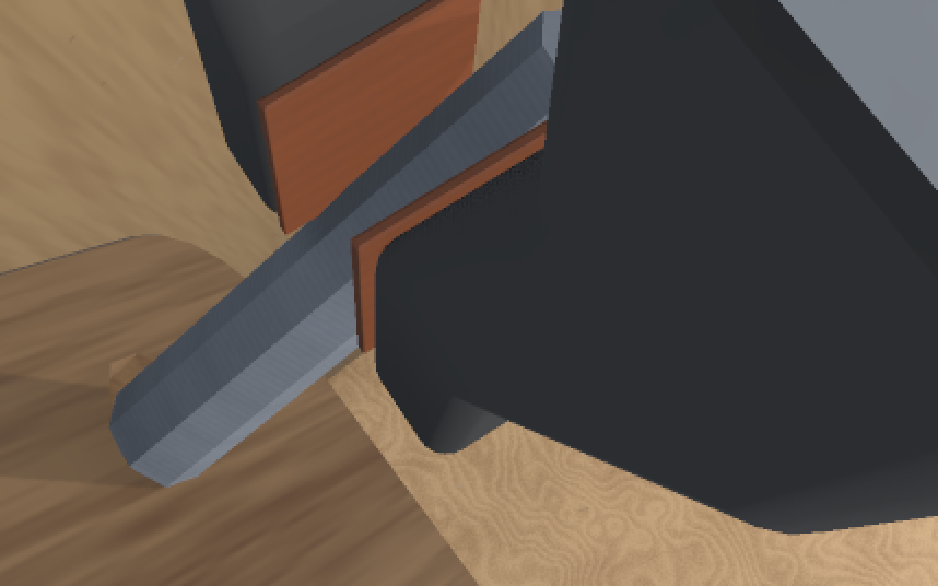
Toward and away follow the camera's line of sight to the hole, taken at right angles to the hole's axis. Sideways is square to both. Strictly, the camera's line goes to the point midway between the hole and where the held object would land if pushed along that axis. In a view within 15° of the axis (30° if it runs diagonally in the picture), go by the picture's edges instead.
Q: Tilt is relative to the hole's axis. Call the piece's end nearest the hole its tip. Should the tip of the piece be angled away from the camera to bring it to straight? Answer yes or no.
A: no
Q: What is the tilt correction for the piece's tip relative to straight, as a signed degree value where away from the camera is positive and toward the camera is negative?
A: -8°
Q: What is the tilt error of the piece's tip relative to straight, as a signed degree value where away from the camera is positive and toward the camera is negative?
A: +8°
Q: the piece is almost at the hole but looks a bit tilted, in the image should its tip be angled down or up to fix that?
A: its tip should be angled down.
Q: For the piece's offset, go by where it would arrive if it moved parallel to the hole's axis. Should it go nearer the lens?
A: No
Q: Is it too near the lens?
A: Yes
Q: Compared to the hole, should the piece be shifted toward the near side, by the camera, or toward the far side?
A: Toward the far side, 4 mm.
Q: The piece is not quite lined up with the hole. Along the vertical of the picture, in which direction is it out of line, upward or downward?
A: Downward
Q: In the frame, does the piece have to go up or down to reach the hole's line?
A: It has to go up in the frame.
